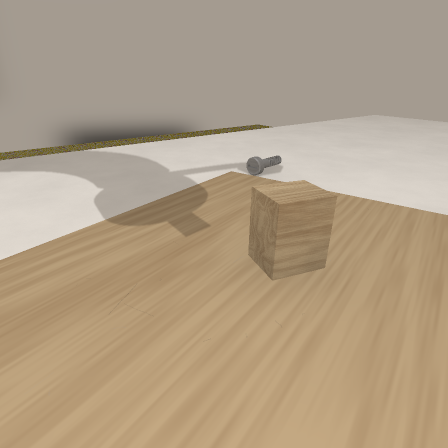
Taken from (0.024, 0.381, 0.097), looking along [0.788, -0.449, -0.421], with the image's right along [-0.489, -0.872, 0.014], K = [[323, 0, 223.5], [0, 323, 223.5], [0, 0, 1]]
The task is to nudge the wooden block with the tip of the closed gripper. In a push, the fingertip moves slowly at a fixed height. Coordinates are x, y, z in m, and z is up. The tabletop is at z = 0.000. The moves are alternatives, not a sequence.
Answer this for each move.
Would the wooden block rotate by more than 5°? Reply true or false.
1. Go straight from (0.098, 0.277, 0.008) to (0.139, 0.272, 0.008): false
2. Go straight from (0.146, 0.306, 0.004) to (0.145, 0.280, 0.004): false
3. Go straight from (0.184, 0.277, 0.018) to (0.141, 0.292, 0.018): true
